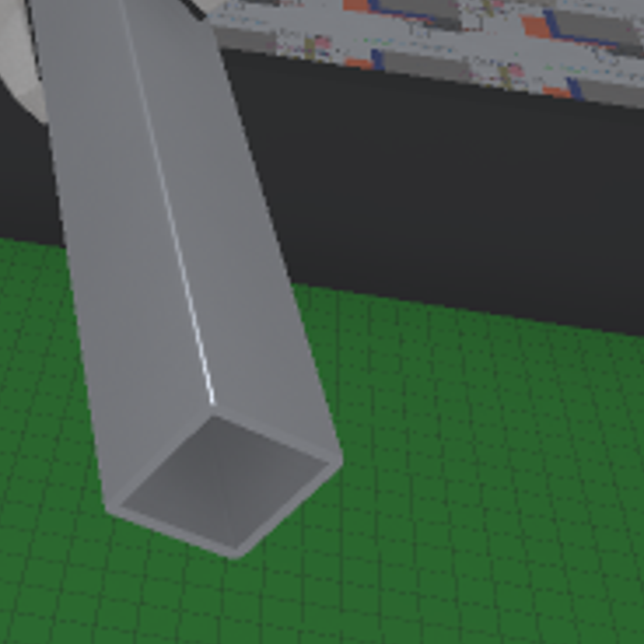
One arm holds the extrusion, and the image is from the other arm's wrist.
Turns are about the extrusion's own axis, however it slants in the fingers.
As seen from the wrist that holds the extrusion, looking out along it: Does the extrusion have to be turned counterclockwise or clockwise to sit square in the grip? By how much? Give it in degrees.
counterclockwise, 18 deg
